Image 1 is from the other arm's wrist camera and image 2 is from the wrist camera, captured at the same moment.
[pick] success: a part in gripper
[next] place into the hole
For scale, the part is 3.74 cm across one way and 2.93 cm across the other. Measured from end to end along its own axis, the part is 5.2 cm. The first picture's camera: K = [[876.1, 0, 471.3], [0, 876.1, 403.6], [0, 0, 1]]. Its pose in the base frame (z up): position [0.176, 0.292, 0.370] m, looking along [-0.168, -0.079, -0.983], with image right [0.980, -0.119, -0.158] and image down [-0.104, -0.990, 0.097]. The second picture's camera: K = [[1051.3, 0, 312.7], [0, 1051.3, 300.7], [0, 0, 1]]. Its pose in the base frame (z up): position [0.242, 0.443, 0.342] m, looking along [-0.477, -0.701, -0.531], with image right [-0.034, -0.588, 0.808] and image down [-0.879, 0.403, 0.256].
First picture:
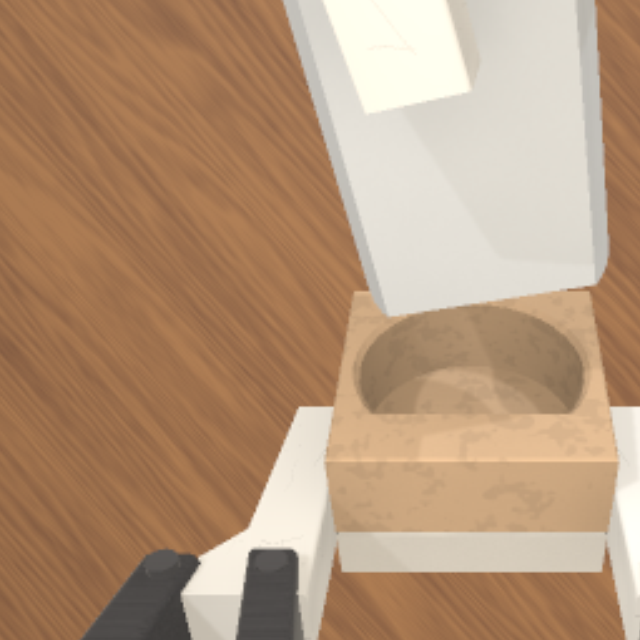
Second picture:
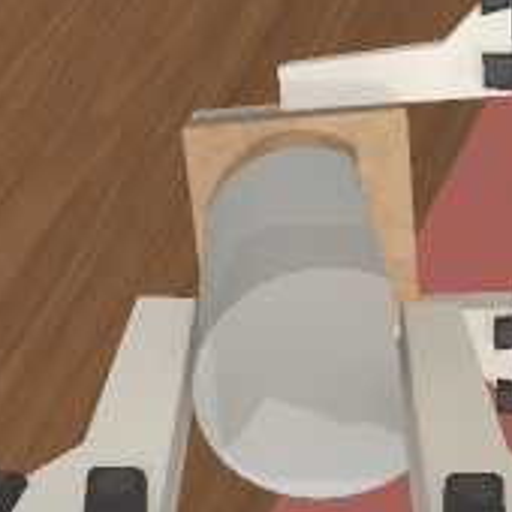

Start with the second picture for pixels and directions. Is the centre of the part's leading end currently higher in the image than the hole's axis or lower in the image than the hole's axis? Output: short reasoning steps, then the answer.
Leading end at (303, 243), hole at (304, 228)
Gap along the axis ≈ 21.6 mm
Pushed straight in, it lands at (304, 217)
Its miss has a component of 10.9 px up in the image
Scale that way ≈ 4.77 px/mm
Offset = 10.9 / 4.77 = 2.3 mm
So: higher
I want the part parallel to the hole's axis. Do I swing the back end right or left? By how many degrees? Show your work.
Leading end at (303, 243)
50 mm back along its center line: (324, 380)
If it were straight, that would be at (303, 332)
The difference has a component of 21.5 px right
At about 7.1 px/mm, that's 21.5 / 7.1 = 3.0 mm
Its back end leans asin(3.0 / 50) = 3° that way, so its leading end points left
So: left, 3°
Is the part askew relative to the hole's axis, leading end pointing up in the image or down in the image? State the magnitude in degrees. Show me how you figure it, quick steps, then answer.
Leading end at (303, 243)
50 mm back along its center line: (324, 380)
If it were straight, that would be at (303, 332)
The difference has a component of 49.7 px down in the image
At about 6.66 px/mm, that's 49.7 / 6.66 = 7.5 mm
Its back end leans asin(7.5 / 50) = 9° that way, so its leading end points up in the image
So: up, 9°
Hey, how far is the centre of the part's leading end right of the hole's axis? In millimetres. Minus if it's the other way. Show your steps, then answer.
Leading end at (303, 243), hole at (304, 228)
Gap along the axis ≈ 21.6 mm
Pushed straight in, it lands at (304, 217)
Its miss has a component of 0.5 px left
Scale that way ≈ 4.88 px/mm
Offset = 0.5 / 4.88 = 0.1 mm
So: -0.1
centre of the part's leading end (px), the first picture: (486, 258)
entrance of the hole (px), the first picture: (471, 365)
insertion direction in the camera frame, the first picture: [0.00, 0.74, 0.67]
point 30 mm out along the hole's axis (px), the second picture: (304, 267)
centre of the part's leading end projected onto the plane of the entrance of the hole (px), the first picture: (485, 366)
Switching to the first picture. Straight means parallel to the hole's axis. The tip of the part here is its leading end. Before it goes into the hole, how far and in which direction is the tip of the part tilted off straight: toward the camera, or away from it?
3° away from the camera
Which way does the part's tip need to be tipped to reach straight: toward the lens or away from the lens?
Toward the lens, by 3°.
